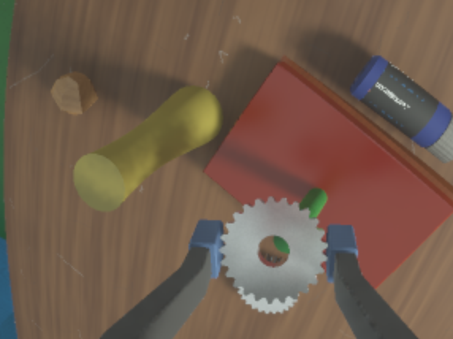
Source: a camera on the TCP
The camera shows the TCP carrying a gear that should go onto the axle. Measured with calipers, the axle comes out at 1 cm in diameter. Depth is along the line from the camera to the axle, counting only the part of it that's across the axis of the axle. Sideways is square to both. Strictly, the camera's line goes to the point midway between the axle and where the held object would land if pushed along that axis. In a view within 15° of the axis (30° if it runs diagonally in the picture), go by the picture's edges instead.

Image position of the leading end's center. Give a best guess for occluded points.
[274, 247]
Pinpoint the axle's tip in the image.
[285, 241]
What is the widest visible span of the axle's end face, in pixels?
26
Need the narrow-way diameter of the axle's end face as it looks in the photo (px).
22
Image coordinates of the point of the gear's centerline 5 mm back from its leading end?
[274, 249]
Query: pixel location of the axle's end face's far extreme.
[278, 250]
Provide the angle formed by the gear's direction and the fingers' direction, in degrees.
25
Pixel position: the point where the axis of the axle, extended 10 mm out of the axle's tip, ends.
[277, 252]
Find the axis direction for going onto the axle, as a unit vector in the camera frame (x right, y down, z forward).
[0.27, -0.31, 0.91]
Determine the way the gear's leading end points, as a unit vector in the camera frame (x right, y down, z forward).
[0.00, -0.01, 1.00]
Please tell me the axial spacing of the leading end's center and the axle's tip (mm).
7.9
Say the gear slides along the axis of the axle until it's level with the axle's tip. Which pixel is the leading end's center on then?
[281, 239]
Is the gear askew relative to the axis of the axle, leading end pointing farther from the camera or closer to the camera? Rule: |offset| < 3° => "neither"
farther
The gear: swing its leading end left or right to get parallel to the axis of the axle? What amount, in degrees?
3° right
